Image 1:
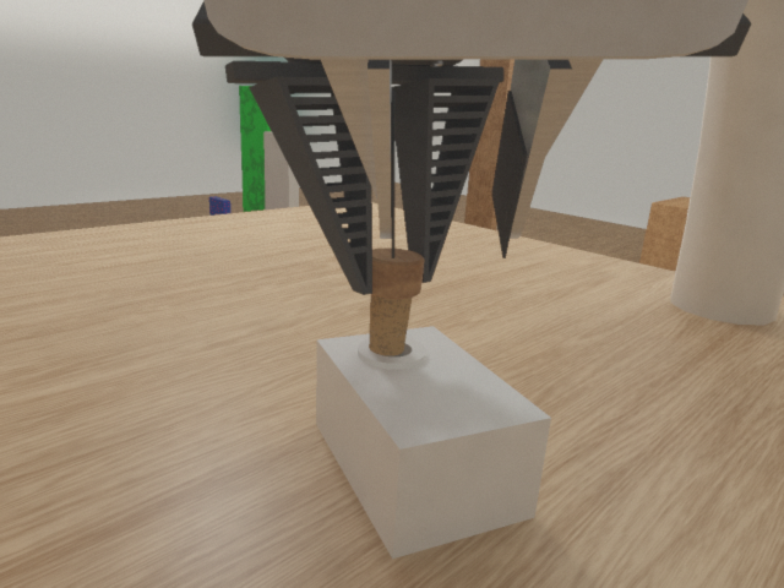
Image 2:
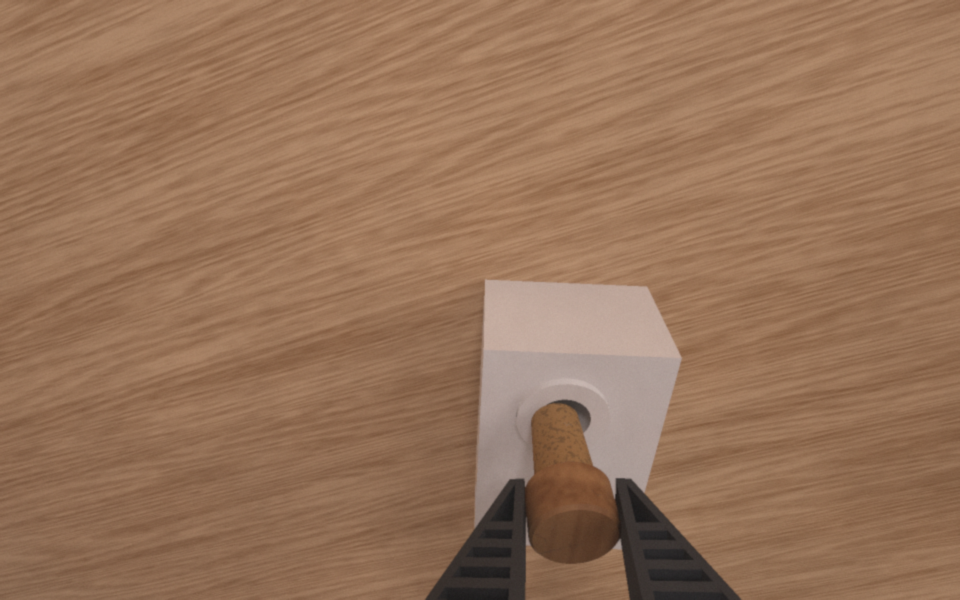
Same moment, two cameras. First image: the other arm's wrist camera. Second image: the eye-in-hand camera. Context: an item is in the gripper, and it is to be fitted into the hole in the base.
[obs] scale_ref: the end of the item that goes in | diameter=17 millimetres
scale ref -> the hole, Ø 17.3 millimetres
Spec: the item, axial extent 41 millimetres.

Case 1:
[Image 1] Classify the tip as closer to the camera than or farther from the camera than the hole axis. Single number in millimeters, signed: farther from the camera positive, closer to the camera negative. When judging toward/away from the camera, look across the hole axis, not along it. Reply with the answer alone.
-1
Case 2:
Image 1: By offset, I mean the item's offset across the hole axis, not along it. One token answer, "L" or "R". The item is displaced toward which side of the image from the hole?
L
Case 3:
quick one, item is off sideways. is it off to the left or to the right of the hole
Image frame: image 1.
to the left
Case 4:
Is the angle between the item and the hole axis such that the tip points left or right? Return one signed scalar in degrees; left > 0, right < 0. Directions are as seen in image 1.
+2
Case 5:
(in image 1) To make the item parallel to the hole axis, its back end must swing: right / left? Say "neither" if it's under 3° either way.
neither
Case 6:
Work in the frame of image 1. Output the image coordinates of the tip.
[386, 348]
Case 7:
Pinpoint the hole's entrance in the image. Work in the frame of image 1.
[392, 348]
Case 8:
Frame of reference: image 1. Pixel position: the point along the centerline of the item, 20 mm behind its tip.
[390, 304]
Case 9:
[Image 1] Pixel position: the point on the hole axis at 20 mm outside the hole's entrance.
[394, 304]
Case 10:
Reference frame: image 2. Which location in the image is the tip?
[554, 421]
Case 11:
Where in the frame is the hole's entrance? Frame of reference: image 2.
[563, 420]
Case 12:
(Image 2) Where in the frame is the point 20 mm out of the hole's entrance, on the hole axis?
[571, 469]
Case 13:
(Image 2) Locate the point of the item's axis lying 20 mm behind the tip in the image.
[563, 471]
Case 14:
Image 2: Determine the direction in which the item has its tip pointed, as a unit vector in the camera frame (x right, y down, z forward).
[-0.01, -0.53, 0.85]
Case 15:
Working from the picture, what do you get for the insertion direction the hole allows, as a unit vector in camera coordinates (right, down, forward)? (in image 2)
[0.02, -0.51, 0.86]
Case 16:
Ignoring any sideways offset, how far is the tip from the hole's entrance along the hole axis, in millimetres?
0 mm
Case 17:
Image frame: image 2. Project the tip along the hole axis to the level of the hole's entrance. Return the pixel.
[554, 420]
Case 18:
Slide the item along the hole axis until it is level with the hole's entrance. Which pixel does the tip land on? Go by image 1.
[386, 349]
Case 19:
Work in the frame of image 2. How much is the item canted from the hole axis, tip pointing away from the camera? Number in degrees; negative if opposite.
-1
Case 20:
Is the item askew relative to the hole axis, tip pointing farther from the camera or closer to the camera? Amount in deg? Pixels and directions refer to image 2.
1° closer
